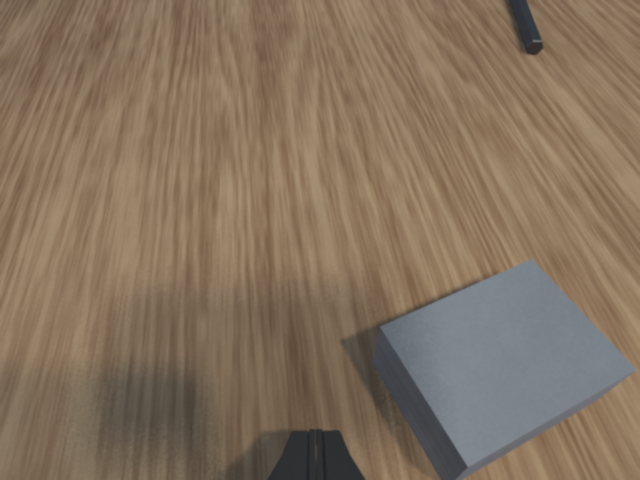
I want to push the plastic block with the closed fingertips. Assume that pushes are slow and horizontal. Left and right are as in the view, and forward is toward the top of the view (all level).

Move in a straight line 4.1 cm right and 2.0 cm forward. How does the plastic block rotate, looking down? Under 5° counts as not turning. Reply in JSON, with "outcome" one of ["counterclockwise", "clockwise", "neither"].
{"outcome": "neither"}

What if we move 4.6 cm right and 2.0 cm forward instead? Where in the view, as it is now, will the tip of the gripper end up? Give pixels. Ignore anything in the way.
(494, 368)

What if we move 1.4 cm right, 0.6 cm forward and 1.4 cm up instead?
(382, 404)

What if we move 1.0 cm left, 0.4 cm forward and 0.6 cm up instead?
(273, 425)
